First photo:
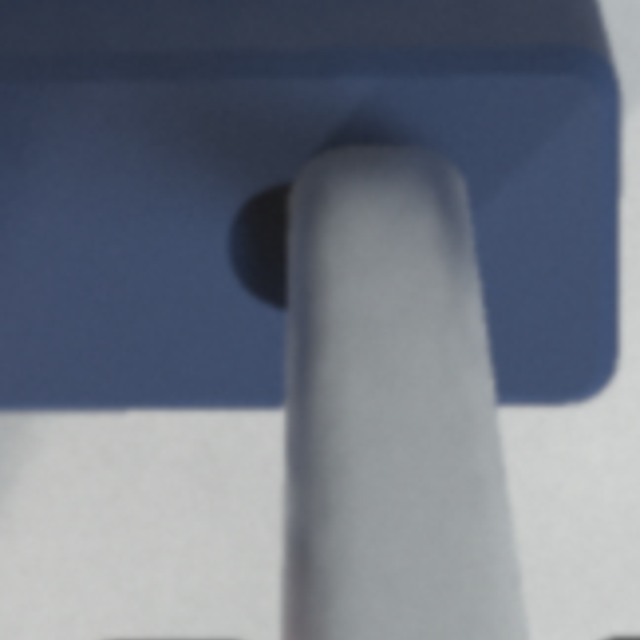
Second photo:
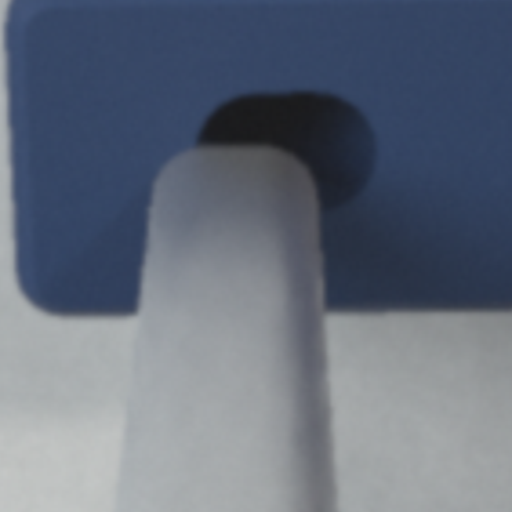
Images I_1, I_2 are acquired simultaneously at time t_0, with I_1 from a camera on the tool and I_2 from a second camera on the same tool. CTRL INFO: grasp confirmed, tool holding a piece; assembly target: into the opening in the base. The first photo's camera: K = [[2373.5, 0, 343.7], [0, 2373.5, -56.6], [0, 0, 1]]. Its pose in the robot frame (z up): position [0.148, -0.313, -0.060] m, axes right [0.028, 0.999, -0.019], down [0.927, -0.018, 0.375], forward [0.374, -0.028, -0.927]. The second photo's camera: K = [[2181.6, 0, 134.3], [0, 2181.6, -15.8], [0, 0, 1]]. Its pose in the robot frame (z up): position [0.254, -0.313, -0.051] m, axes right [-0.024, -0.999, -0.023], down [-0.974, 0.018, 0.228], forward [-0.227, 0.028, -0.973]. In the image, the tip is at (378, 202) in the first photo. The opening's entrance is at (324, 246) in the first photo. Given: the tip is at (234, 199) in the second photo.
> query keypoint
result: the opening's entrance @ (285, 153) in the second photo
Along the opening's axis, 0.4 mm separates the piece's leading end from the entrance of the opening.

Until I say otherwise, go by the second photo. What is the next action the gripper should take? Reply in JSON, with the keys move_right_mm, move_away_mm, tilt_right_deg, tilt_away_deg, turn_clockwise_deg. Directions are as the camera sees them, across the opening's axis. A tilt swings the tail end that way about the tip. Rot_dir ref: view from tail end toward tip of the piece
{"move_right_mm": 3.3, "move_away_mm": -2.6, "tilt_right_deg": 2, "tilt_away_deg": 2, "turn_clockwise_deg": 0}
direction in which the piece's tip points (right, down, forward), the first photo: [-0.01, -0.33, 0.94]
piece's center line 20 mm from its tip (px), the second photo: (230, 342)
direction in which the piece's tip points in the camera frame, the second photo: [0.05, -0.28, 0.96]
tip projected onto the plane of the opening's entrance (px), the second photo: (234, 197)
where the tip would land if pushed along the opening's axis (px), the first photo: (378, 199)
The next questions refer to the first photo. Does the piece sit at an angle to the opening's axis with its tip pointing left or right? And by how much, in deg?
2.0 degrees left
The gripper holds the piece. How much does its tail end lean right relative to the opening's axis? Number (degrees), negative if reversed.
2.0
